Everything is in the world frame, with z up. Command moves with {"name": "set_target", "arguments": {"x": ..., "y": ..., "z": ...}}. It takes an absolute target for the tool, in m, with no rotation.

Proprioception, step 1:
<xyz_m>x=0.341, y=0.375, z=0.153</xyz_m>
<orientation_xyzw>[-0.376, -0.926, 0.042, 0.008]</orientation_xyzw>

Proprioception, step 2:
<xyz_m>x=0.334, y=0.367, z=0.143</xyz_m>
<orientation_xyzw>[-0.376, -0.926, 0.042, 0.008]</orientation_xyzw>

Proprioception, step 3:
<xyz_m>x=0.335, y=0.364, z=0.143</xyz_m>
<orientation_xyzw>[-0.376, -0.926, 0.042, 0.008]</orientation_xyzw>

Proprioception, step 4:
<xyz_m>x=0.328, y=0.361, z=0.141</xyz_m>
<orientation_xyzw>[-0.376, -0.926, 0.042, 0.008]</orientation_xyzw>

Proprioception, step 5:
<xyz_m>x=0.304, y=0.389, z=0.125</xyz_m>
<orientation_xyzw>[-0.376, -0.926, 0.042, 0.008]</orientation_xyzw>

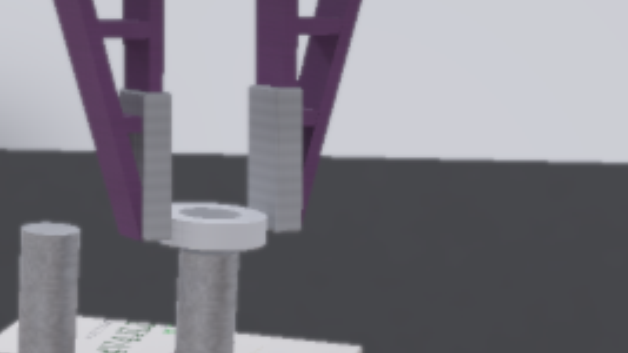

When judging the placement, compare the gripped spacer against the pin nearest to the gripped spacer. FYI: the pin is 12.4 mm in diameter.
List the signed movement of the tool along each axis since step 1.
x=-0.037, y=0.014, z=-0.028
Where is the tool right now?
x=0.304, y=0.389, z=0.125
